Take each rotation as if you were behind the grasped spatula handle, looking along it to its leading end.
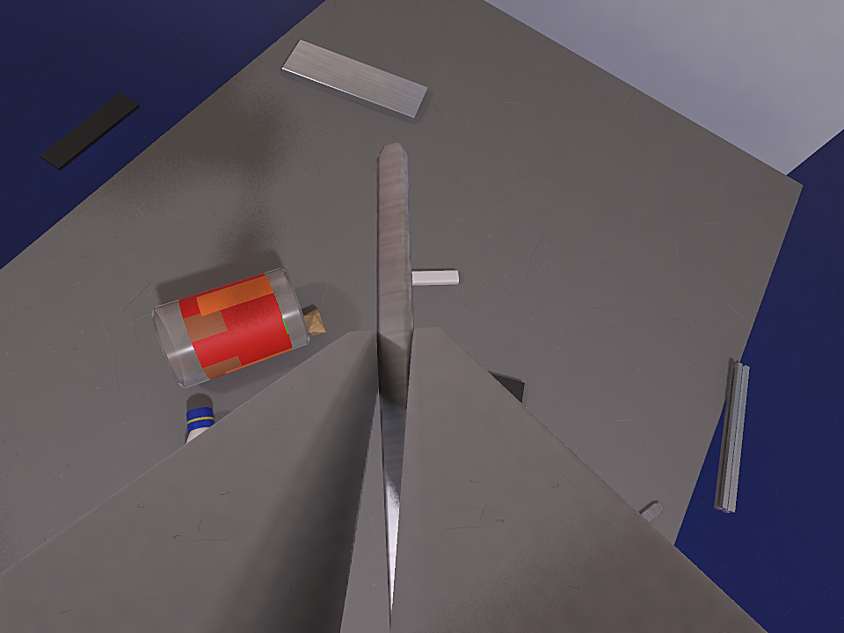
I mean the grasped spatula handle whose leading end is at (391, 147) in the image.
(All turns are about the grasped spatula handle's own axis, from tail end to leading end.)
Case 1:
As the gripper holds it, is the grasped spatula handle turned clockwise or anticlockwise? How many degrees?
anticlockwise, 16 deg

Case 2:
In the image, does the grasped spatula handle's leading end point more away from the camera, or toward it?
away
